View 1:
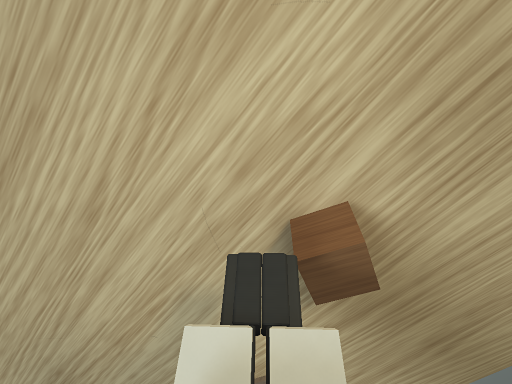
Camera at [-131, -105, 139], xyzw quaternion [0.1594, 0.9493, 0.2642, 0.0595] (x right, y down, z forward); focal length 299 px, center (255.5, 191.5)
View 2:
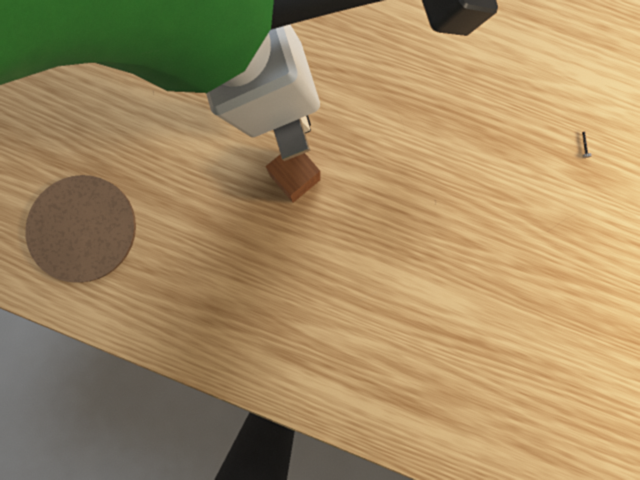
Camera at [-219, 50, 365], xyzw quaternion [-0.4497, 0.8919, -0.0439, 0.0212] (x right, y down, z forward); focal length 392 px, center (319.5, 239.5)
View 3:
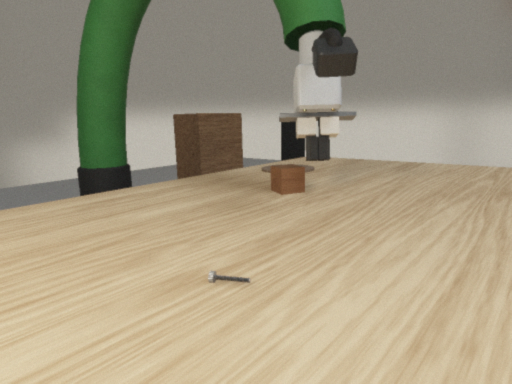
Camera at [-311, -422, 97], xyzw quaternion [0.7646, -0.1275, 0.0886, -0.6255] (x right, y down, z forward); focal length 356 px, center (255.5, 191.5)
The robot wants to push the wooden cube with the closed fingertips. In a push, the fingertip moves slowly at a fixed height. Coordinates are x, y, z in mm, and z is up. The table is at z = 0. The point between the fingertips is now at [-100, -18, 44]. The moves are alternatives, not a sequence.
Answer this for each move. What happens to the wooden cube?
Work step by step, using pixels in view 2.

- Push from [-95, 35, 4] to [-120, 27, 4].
Center of mass: [294, 173]
Path: [254, 162] to [276, 178]
Looking along the push, its line passes 11 mm right of the center of mass.
Pushing on the right turns it counterclockwise.
Answer: It slides, and turns counterclockwise by about 25° (seen from above).

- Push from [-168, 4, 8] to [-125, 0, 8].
Center of mass: [294, 173]
Path: [326, 203] to [302, 164]
Looking along the push, its line passes 12 mm right of the center of mass.
Pushing on the right turns it counterclockwise.
Answer: It slides, and turns counterclockwise by about 50° (seen from above).
